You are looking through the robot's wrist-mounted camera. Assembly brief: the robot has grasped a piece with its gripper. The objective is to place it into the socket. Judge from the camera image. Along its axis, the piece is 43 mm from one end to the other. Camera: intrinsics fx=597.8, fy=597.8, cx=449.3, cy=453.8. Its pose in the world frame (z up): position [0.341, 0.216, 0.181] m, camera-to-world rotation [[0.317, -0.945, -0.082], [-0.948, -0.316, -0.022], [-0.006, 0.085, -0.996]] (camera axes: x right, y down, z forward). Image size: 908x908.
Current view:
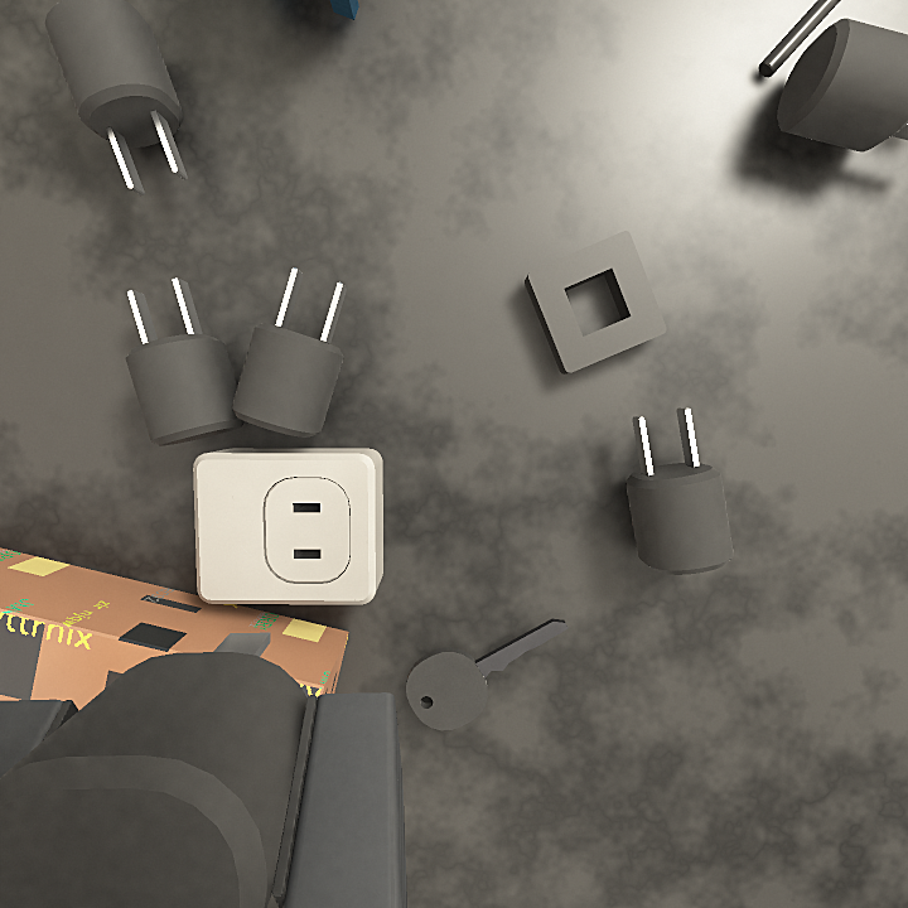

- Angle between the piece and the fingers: 32 deg
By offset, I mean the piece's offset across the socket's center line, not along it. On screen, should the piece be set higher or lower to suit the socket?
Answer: higher
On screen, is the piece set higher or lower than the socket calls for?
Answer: lower
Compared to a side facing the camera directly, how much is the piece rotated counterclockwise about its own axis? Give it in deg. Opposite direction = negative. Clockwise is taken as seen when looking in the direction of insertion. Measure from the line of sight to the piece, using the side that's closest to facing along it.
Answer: 36
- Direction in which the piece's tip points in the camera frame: [-0.02, -0.08, 1.00]
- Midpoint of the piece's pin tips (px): (252, 675)
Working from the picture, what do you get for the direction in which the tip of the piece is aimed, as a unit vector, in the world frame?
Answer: [-0.01, 0.02, -1.00]
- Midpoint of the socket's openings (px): (307, 530)
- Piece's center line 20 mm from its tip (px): (203, 747)
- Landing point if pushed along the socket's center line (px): (337, 560)
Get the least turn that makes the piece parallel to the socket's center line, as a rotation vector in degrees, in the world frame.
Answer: [-1, -1, 0]
